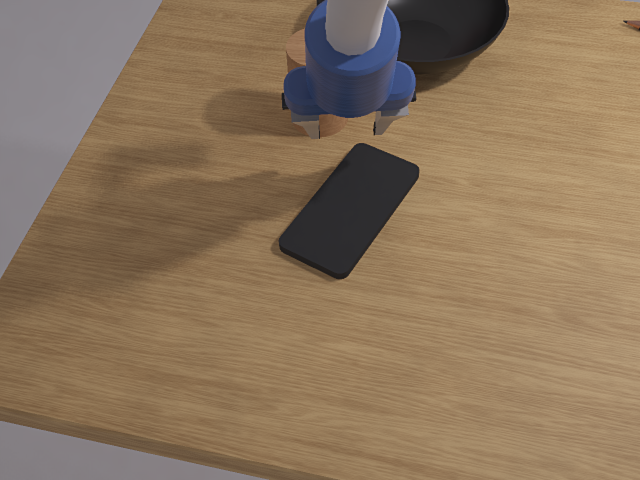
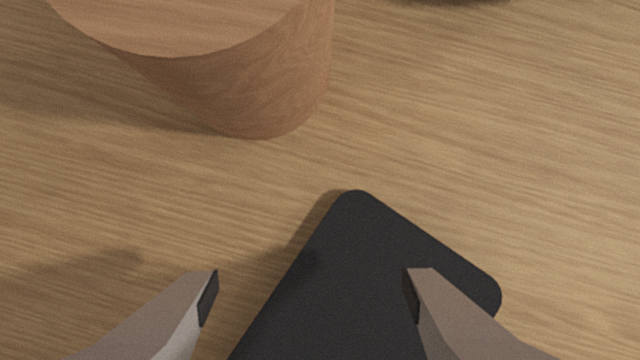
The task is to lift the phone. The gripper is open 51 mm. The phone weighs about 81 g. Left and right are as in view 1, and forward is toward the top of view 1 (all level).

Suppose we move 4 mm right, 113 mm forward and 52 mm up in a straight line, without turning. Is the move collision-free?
No
